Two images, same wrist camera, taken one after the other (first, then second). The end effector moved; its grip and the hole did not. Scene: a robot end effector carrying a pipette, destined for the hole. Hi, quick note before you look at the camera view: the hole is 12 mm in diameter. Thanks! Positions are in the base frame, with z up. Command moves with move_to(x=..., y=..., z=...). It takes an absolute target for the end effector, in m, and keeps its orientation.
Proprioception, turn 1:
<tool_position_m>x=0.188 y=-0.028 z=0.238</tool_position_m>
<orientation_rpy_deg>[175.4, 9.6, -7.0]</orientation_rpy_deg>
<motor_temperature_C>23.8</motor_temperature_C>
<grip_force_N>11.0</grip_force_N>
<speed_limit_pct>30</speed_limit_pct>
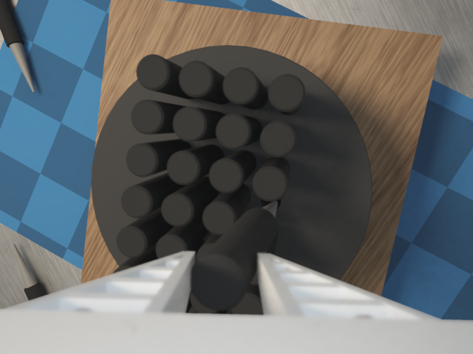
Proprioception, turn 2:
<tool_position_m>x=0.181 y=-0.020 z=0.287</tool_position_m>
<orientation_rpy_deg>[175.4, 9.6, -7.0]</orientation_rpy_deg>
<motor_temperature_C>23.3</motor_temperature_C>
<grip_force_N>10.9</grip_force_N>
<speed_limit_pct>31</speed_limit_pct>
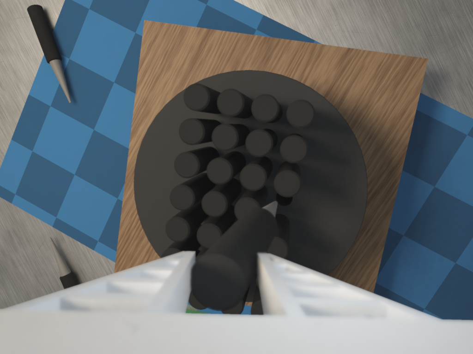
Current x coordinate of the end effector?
0.181 m
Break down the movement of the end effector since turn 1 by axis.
x=-0.007 y=0.008 z=0.049
